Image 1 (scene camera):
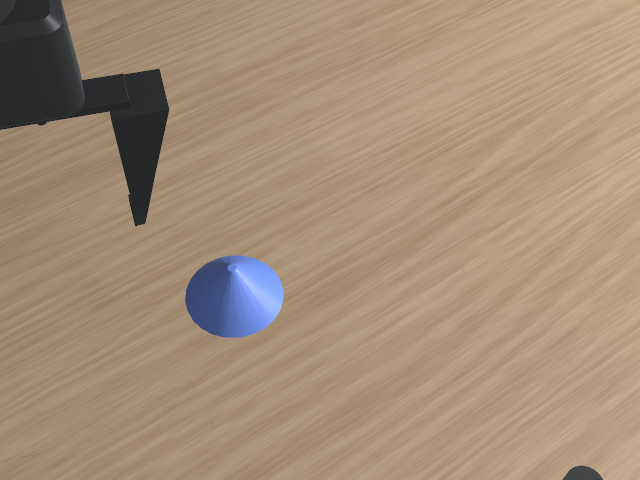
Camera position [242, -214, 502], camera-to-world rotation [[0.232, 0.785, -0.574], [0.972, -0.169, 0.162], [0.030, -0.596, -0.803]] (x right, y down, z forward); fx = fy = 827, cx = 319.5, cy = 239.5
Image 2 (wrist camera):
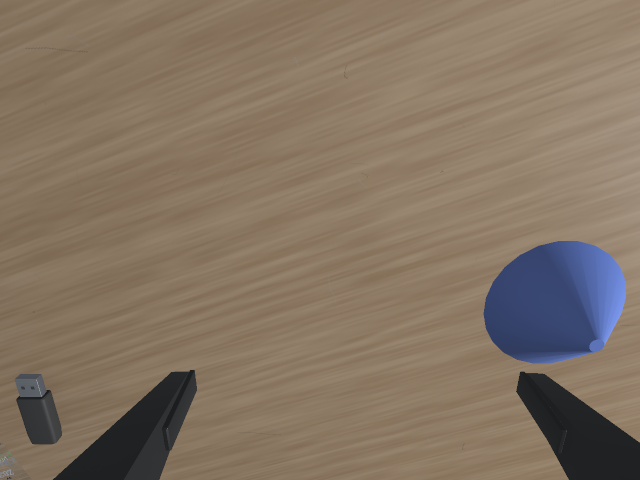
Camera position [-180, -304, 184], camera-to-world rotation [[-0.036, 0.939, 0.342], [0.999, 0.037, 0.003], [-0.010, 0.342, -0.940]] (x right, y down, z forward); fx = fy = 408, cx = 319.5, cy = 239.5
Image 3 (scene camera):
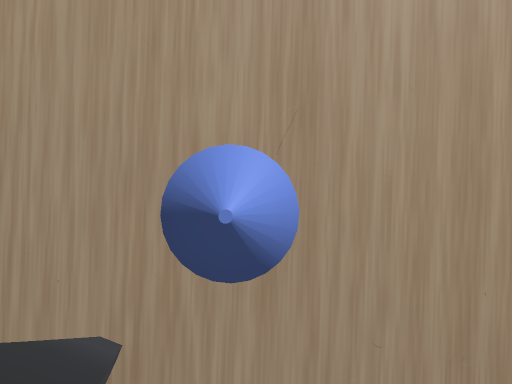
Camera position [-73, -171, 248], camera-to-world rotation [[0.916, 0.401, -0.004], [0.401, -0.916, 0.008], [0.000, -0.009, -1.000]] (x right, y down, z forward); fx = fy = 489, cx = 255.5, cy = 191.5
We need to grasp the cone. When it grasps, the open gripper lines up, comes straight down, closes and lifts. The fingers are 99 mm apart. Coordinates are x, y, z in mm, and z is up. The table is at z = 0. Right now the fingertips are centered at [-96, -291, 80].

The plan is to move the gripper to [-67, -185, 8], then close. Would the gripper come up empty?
Yes
